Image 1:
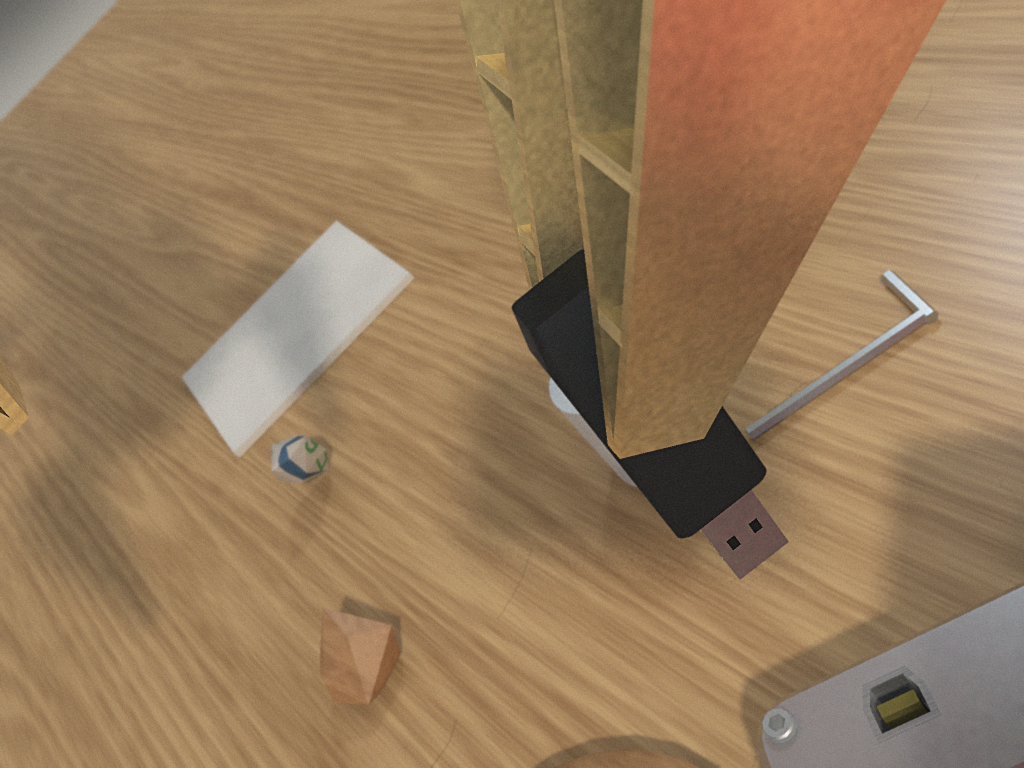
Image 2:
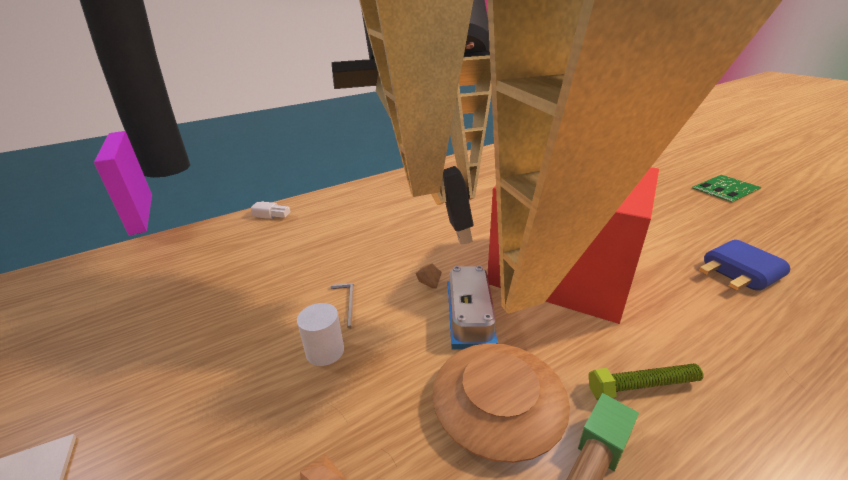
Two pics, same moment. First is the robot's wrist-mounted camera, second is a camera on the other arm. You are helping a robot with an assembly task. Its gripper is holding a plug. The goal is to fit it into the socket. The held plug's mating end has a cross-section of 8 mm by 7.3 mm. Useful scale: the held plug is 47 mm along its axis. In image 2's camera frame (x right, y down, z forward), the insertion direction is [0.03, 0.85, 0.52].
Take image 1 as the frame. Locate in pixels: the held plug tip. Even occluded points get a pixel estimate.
(752, 547)
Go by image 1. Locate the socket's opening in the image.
(896, 701)
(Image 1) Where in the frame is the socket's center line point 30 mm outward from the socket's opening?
(828, 616)
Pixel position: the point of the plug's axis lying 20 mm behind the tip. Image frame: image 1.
(677, 447)
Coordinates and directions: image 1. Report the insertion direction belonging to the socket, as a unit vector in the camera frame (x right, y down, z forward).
[0.53, 0.58, 0.62]
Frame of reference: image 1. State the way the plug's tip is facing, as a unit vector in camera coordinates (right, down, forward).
[0.56, 0.69, 0.45]
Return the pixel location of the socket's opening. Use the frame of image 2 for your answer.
(466, 299)
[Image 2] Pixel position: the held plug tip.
(465, 240)
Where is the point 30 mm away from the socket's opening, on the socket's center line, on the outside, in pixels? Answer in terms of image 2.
(467, 263)
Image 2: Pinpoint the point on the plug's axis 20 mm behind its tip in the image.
(459, 212)
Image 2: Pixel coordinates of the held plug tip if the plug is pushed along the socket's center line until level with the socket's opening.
(463, 302)
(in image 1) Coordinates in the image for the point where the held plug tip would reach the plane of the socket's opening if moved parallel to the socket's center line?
(875, 698)
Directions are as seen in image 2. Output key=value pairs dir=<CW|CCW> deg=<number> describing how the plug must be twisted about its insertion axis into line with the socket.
dir=CW deg=15
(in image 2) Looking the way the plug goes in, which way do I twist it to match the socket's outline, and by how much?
Clockwise, 15°
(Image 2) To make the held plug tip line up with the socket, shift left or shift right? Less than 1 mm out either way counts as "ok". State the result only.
Right
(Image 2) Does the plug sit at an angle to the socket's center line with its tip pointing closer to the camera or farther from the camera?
Farther
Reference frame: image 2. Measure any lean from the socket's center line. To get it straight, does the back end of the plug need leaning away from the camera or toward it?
Away from the camera
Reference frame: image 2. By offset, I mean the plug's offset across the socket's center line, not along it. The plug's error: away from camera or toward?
Toward the camera.
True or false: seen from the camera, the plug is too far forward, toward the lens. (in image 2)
True
